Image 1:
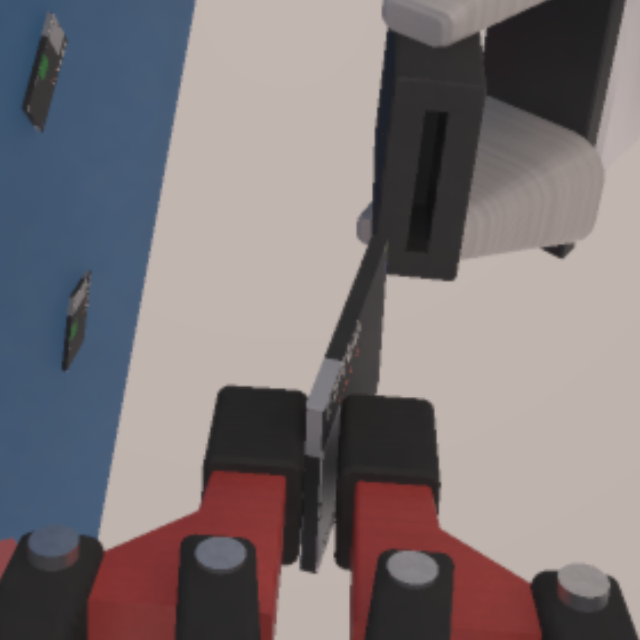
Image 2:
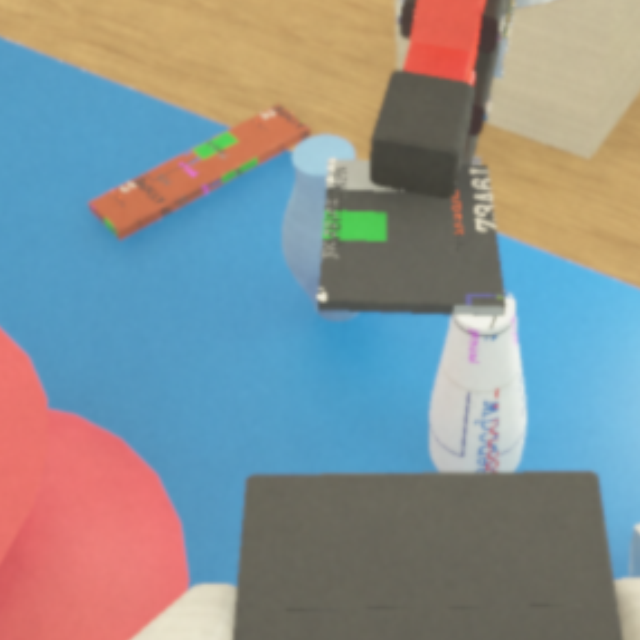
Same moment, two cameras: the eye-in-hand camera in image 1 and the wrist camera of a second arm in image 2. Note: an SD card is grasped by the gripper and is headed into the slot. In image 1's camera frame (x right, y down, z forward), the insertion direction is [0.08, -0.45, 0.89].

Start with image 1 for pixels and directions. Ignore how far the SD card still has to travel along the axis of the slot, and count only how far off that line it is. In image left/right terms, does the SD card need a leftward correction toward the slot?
No
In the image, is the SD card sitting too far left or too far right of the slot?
Left
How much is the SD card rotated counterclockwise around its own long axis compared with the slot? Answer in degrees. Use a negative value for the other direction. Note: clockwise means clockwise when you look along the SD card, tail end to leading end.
+3
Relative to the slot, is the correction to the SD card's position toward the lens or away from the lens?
Away from the lens
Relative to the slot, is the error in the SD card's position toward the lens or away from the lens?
Toward the lens
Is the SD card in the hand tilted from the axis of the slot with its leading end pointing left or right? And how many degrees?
12° right
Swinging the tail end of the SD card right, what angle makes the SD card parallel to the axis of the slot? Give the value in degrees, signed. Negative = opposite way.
+12
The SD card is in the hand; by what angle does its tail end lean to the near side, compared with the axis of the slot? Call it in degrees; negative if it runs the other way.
+2
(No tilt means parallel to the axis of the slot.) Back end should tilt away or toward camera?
away
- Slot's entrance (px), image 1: x=426, y=184
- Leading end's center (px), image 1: x=375, y=311
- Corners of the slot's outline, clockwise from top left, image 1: x=425, y=110, x=448, y=113, x=427, y=254, x=405, y=251
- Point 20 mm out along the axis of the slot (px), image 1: x=428, y=269
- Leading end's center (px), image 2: x=412, y=308
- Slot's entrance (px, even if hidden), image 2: x=421, y=499
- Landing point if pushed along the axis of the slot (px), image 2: x=418, y=526
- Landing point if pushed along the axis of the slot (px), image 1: x=379, y=180
